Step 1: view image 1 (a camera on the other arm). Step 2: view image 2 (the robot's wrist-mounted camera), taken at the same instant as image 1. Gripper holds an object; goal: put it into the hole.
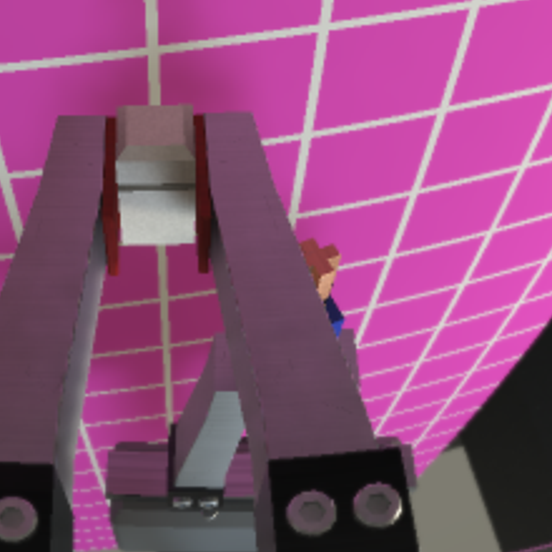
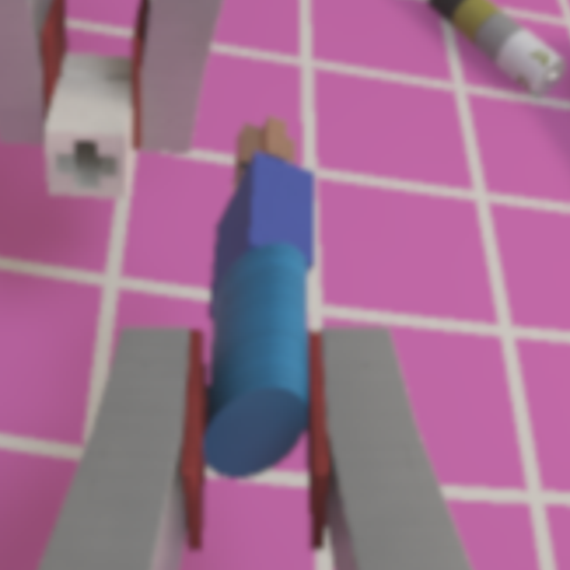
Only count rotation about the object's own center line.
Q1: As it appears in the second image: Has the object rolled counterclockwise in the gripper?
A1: no
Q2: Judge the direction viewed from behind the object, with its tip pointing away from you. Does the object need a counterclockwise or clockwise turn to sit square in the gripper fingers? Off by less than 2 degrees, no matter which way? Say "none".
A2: counterclockwise
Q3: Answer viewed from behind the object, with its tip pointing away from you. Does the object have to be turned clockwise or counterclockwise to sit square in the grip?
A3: counterclockwise
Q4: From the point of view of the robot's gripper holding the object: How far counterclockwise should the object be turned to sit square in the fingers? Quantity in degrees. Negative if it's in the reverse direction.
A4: 23
